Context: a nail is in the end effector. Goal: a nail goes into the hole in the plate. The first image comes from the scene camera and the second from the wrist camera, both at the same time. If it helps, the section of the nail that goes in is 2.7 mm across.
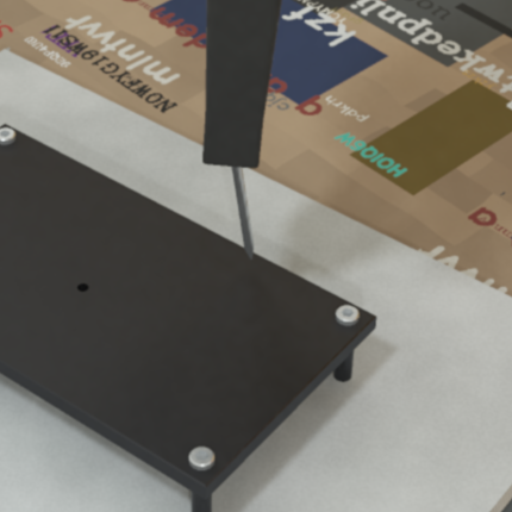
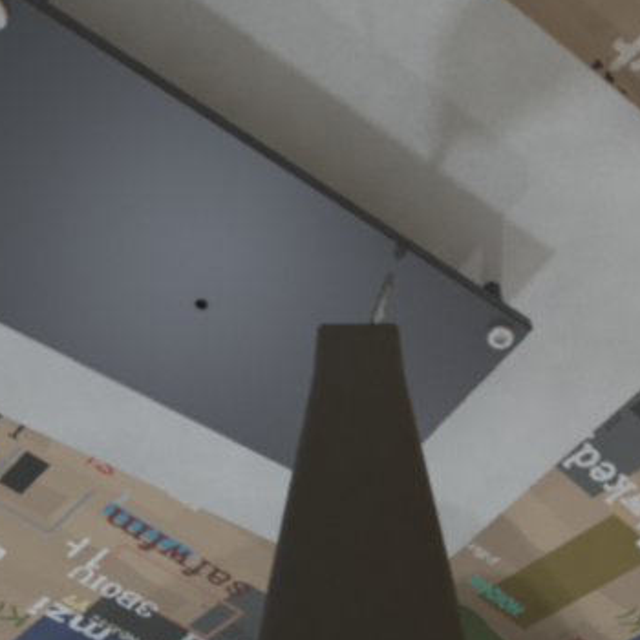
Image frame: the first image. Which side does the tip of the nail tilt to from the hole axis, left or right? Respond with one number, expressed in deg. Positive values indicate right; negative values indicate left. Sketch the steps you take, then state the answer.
Tip at [251, 259]
30 mm back along its center line: [237, 170]
If it were straight, that would be at [253, 170]
The difference has a component of 16.2 px left
At about 3.96 px/mm, that's 16.2 / 3.96 = 4.1 mm
Its rear end leans asin(4.1 / 30) = 8° that way, so its tip points right
Answer: 8

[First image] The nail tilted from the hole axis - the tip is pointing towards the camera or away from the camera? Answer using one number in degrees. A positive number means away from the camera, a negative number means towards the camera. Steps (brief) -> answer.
If it were straight, the nail would be seen about 48° from end-on
It's seen about 49° from end-on
Its rear end leans 49 - 48 = 1° away from the camera, so its tip points towards the camera
Answer: -1

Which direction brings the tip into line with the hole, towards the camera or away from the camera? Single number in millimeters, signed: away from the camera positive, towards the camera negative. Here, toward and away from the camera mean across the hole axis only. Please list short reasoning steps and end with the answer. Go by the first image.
The first image: tip at [251, 259], hole at [82, 287]
The second image: tip at [392, 271], hole at [201, 304]
Let g be the gap along the axis, d the offset away from the first image's camera, and s the offset to the right in the first image
s ≈ 44.1 mm
In the first image it looks 4.5 mm out along the axis: 0.73 g + 0.68 d - 0.05 s = 4.5
In the second image it looks -22.2 mm out along the axis: 0.55 g - 0.72 d - 0.43 s = -22.2
Solving: g = 2.9 mm, d = 6.7 mm
Answer: -6.7

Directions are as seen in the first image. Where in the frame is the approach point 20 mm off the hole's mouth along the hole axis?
[79, 229]

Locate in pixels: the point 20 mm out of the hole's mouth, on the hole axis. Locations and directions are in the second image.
[181, 353]

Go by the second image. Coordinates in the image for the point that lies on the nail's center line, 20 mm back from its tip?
[377, 318]

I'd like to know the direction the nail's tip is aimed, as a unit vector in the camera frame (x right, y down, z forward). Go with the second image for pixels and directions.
[0.15, -0.57, 0.81]

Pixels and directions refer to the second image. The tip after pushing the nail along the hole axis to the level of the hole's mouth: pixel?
[392, 265]

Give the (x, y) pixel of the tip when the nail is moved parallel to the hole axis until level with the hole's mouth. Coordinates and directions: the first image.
[250, 266]
